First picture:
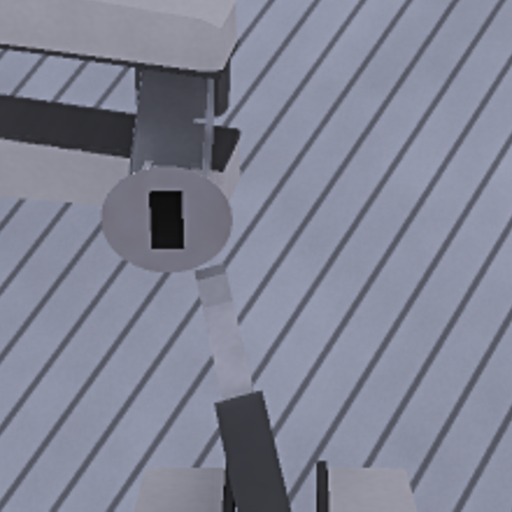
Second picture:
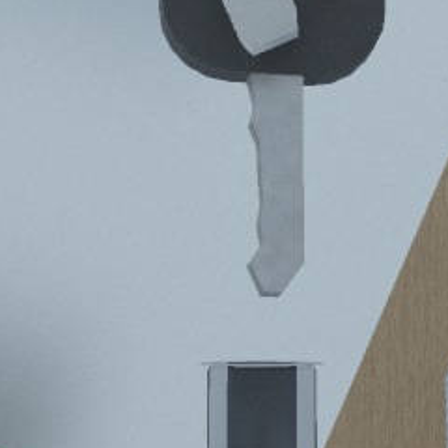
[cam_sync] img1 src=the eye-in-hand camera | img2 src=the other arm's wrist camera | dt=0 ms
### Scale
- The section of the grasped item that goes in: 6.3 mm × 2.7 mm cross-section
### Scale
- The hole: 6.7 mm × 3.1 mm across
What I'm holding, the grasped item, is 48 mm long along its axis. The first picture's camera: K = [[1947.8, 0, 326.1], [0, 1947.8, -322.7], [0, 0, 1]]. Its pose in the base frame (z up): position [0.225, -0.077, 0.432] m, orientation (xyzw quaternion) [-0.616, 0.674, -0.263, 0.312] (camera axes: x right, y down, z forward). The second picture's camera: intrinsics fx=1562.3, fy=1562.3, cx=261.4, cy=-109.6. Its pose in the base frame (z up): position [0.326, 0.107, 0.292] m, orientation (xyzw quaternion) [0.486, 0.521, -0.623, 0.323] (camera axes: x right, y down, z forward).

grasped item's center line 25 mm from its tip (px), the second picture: (272,60)
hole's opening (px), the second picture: (261,363)
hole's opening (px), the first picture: (166,219)
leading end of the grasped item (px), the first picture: (211,274)
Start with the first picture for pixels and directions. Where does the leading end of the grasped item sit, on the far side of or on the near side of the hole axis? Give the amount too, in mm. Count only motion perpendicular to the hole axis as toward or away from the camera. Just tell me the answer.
far side, 0.5 mm
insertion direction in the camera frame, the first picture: [-0.01, -0.40, 0.92]
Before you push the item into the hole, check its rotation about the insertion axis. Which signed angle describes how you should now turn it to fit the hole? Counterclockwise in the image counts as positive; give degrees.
-8.6°
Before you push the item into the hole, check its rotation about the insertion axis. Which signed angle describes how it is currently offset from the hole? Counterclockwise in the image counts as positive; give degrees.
+8.6°
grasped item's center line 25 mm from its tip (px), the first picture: (258,485)
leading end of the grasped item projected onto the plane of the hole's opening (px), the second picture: (271,361)
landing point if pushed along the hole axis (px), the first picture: (213,227)
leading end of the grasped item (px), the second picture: (271,294)
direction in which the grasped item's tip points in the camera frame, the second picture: [-0.01, 0.90, -0.43]
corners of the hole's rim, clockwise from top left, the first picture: (148,191), (182,190), (184,248), (151,248)
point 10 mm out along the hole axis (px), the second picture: (261,258)
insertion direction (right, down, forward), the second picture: [0.00, 0.97, -0.25]
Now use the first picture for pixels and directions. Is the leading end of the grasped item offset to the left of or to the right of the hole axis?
right
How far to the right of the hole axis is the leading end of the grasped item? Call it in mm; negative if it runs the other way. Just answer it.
4.4
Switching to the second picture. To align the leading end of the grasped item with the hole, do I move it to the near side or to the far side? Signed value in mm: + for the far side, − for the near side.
-4.4
